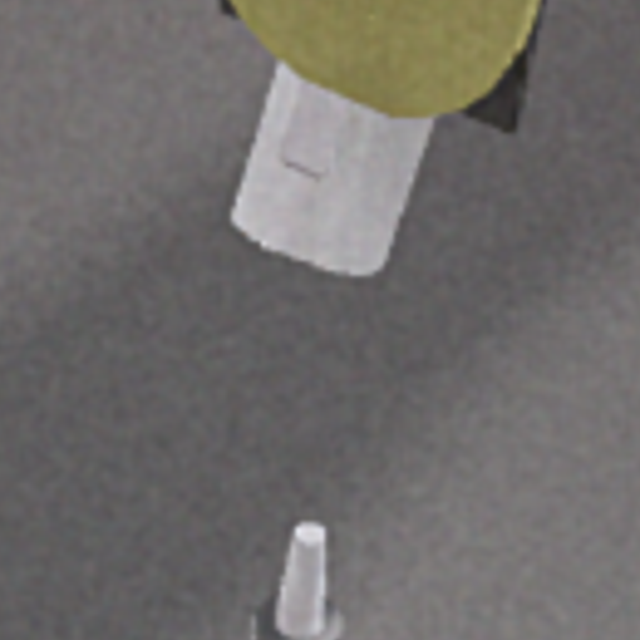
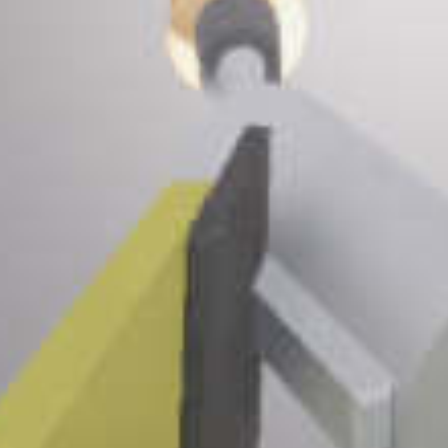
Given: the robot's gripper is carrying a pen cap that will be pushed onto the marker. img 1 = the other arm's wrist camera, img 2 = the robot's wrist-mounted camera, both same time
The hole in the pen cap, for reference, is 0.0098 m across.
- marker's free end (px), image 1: [309, 533]
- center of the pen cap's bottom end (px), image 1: [307, 243]
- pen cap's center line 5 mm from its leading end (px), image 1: [327, 181]
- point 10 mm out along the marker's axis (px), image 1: [321, 443]
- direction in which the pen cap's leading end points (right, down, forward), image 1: [-0.31, 0.84, 0.45]
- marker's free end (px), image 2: [244, 103]
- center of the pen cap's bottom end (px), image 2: [258, 168]
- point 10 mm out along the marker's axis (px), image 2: [247, 137]
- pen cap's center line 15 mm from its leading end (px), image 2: [350, 252]
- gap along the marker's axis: 28.2 mm
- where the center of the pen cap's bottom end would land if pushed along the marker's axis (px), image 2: [247, 65]
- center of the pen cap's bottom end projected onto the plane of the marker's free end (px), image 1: [276, 518]

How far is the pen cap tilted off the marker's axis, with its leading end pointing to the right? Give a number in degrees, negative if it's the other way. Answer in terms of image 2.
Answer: -20

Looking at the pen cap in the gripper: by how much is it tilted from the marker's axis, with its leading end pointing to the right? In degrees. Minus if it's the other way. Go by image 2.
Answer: -20

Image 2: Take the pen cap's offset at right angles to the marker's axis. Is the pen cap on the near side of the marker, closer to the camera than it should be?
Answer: Yes

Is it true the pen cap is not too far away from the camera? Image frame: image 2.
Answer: Yes

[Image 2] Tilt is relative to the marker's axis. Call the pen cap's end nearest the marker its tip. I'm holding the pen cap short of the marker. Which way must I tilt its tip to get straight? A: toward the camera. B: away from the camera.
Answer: B

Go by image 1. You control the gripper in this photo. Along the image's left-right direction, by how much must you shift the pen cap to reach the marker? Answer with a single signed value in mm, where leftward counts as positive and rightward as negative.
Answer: -3.0 mm

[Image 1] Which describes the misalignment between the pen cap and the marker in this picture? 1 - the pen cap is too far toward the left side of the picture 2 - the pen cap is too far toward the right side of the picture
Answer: 1

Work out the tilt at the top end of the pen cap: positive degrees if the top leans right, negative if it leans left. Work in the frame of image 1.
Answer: +12°

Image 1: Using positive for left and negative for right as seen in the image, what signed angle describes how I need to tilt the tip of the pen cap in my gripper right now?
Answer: -12°
